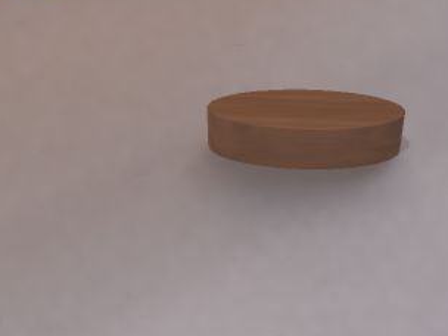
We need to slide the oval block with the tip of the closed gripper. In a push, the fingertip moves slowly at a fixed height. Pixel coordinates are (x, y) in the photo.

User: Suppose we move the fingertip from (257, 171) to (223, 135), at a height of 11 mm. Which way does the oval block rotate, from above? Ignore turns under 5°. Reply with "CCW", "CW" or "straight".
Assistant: CW
